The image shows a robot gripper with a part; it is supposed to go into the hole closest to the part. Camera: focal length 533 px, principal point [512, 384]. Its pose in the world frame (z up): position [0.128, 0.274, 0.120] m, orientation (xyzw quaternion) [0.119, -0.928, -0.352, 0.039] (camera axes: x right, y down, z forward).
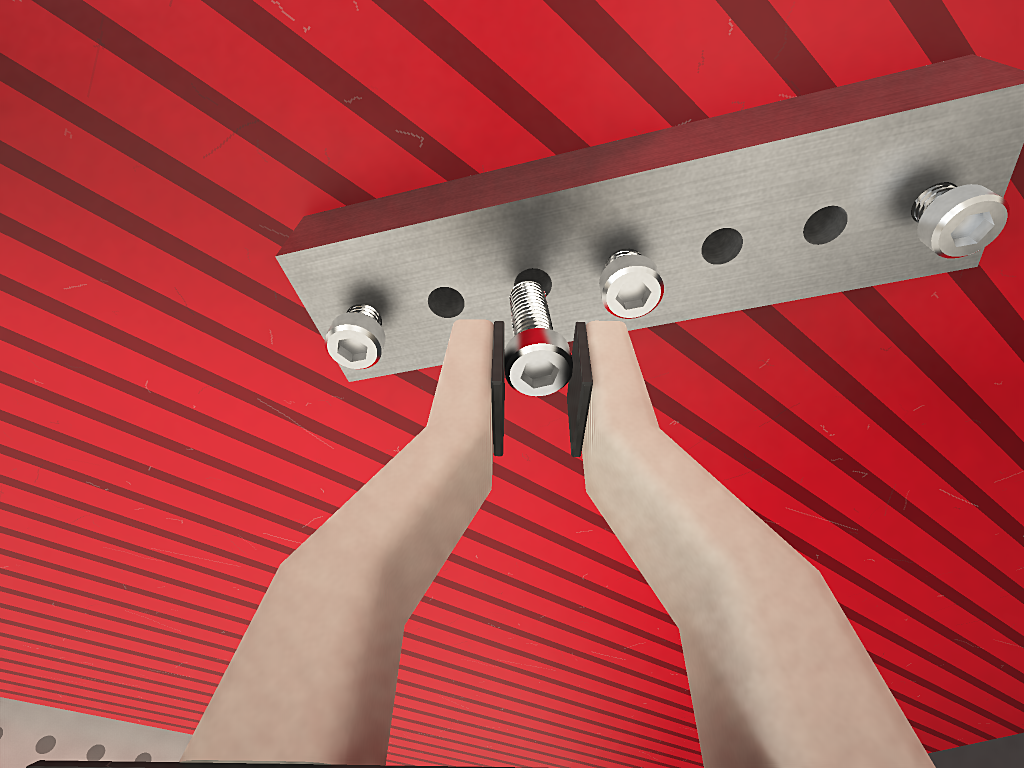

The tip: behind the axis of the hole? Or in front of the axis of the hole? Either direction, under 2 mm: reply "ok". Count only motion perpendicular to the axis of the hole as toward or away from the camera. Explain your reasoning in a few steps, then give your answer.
Tip at [527, 296], hole at [533, 285]
Gap along the axis ≈ 5.1 mm
Pushed straight in, it lands at [527, 283]
Its miss has a component of 1.6 px toward the viewer
Scale that way ≈ 3.92 px/mm
Offset = 1.6 / 3.92 = 0.4 mm
Answer: ok
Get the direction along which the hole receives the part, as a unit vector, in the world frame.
[0.00, 0.00, -1.00]
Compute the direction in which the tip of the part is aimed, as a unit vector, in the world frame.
[0.07, 0.02, -1.00]
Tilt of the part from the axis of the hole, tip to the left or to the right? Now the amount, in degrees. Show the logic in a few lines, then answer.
Tip at [527, 296]
20 mm back along its center line: [536, 353]
If it were straight, that would be at [528, 353]
The difference has a component of 8.1 px to the right
At about 5.35 px/mm, that's 8.1 / 5.35 = 1.5 mm
Its rear end leans asin(1.5 / 20) = 4° that way, so its tip points to the left
Answer: left, 4 deg
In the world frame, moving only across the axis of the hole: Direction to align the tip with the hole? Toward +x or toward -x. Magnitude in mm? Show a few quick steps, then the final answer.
Move to the right ≈ 1.3 mm, along [-0.96, -0.29, 0.00]
Move away from the viewer ≈ 0.4 mm, along [-0.29, 0.96, 0.00]
x: 1.3 × -0.96 + 0.4 × -0.29 = -1.4 mm
Answer: -x, 1.4 mm
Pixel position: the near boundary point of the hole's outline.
[532, 268]
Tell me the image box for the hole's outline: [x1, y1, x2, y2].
[514, 268, 551, 301]
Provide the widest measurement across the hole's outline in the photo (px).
38 px
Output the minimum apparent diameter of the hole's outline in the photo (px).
33 px
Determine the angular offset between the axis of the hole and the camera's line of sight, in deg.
31 deg
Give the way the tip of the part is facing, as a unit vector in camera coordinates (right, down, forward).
[-0.06, -0.66, 0.75]
